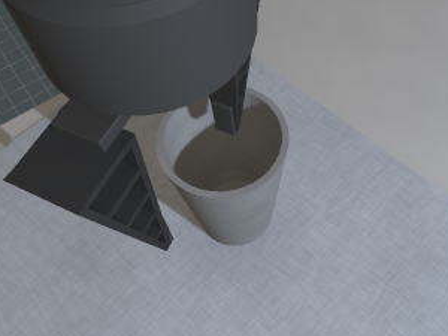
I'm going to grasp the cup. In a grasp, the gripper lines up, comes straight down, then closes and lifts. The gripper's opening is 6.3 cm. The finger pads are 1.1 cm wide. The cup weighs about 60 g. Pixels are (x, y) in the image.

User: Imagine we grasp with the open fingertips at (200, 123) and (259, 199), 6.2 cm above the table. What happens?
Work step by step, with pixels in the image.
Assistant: Way in: a finger hits the cup at (269, 170).
Answer: A finger hits the cup on the way in.
